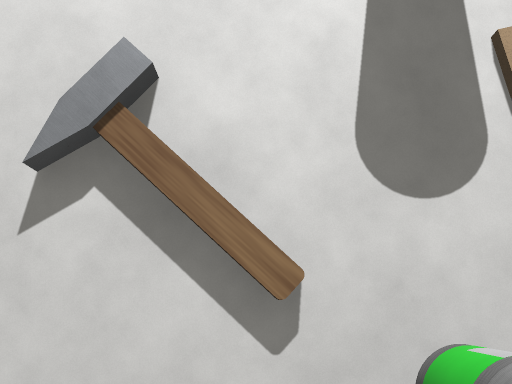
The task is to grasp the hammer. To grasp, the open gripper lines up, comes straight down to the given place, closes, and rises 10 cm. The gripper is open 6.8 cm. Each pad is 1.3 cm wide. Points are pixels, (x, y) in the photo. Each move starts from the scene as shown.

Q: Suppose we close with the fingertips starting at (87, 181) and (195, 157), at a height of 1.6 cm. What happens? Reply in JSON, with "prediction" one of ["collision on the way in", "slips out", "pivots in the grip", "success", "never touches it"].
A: {"prediction": "pivots in the grip"}

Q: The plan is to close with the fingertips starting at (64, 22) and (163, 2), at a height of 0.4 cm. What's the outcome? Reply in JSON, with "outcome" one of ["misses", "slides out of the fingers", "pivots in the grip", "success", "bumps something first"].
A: {"outcome": "misses"}
